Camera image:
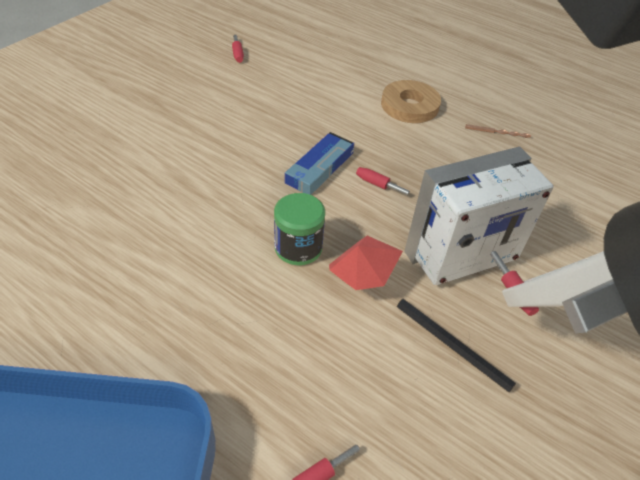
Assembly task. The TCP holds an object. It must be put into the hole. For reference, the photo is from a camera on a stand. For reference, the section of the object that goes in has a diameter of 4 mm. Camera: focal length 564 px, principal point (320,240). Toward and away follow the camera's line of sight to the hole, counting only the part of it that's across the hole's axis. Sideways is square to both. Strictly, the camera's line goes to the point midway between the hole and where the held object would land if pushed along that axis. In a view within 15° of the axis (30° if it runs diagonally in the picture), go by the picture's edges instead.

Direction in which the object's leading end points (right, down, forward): [-0.32, -0.72, 0.62]
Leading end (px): (492,252)
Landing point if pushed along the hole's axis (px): (481,238)
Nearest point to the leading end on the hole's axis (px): (478,256)
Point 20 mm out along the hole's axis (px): (486,267)
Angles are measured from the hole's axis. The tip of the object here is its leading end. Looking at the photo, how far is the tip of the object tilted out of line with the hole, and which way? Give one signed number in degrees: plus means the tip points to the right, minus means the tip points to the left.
3°
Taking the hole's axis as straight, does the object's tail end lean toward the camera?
Yes
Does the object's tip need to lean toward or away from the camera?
It needs to lean toward the camera.
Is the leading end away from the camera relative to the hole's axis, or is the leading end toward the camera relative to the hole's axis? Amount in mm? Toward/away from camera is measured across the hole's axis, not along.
5.9 mm away
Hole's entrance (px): (467,242)
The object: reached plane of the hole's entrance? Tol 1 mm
No
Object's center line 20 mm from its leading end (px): (510,278)
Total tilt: 4°
